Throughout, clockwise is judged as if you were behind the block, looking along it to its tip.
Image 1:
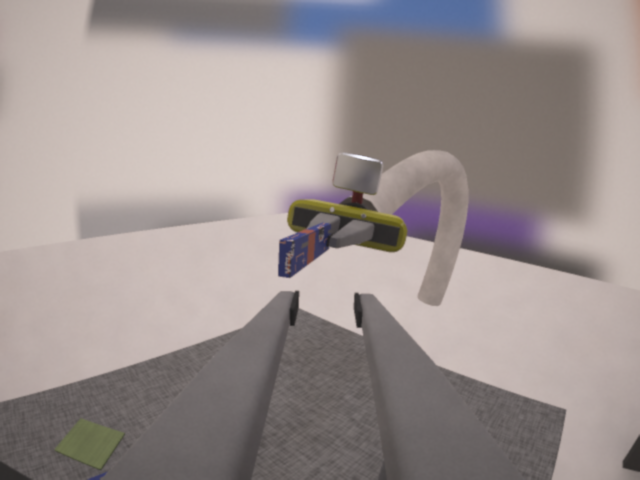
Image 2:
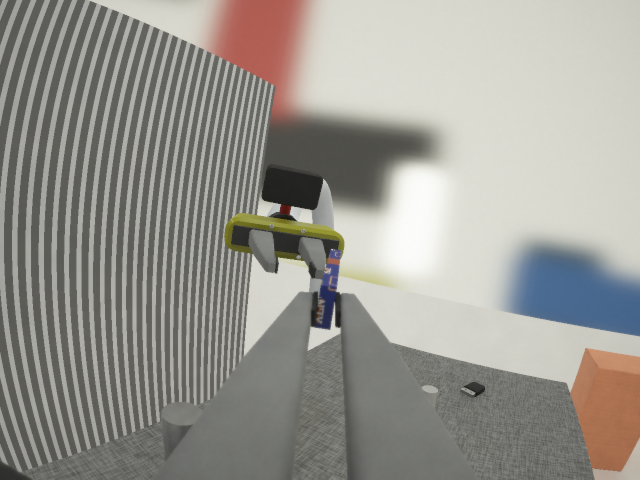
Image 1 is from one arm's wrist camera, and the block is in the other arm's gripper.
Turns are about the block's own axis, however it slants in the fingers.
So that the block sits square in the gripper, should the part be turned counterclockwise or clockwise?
Counterclockwise
